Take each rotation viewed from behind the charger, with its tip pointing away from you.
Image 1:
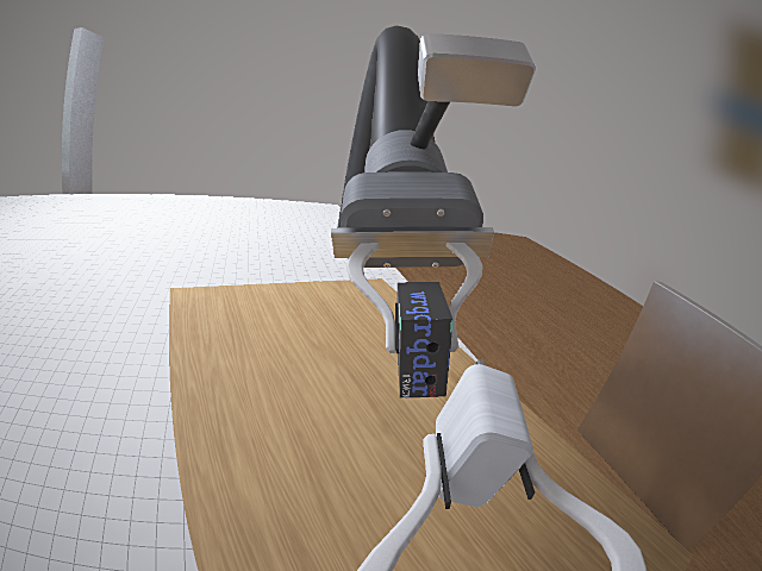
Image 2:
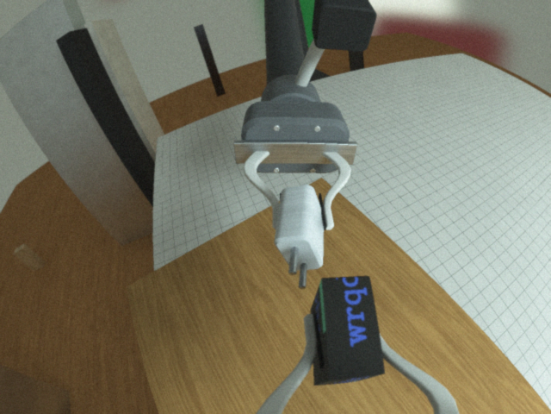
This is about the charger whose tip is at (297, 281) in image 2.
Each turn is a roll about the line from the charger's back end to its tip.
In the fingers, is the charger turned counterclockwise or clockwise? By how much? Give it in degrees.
21° clockwise
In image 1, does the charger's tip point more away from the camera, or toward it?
Away
